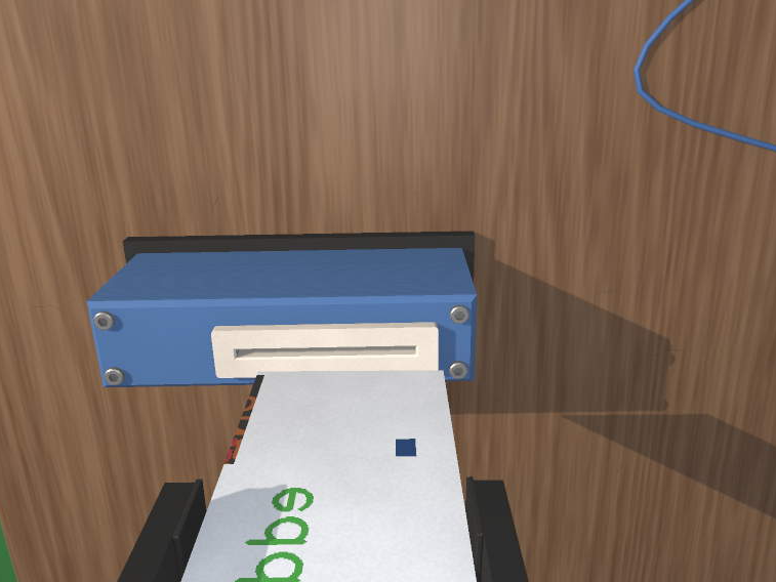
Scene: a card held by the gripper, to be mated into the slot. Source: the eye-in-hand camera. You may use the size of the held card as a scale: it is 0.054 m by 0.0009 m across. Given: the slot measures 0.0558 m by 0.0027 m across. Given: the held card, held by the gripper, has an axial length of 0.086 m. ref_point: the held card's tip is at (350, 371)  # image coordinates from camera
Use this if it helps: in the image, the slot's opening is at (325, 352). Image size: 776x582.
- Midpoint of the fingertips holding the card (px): (336, 513)
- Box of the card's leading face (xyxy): [262, 369, 438, 373]
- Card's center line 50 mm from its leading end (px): (339, 483)
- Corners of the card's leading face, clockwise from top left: (262, 371), (438, 369), (438, 372), (263, 373)
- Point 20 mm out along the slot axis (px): (319, 386)
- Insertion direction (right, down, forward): [-0.01, -0.36, 0.93]
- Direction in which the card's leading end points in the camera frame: [-0.01, -0.36, 0.93]
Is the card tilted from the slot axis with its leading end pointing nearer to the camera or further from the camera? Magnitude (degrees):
0.0 degrees
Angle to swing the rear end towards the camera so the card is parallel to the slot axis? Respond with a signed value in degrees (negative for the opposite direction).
0.0
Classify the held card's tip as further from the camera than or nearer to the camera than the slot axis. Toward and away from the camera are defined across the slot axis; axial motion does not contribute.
Nearer
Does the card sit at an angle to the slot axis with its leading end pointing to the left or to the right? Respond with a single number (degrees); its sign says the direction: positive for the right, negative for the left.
0.0
